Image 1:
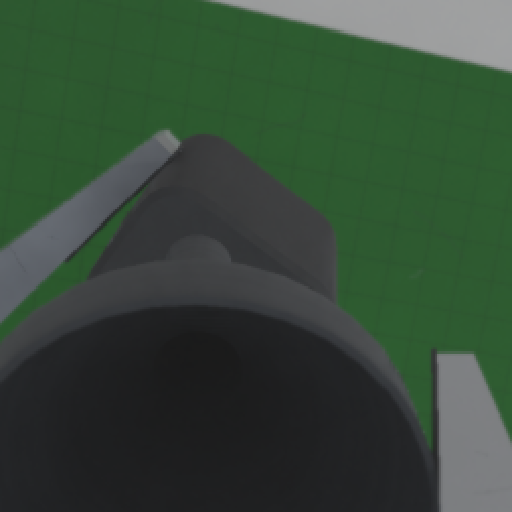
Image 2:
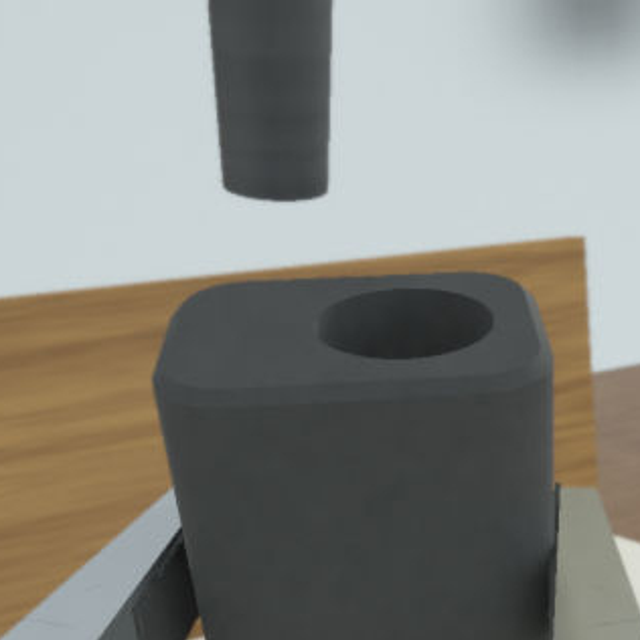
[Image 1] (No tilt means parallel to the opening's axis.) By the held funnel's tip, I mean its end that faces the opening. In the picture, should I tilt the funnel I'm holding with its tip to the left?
No

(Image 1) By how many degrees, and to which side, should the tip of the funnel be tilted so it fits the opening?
6° to the right

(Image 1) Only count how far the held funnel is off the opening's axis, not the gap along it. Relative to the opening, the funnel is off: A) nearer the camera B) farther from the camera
A

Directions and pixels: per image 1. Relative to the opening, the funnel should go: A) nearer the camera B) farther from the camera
B

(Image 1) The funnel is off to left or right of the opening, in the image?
Left

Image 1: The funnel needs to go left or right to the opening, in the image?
Right
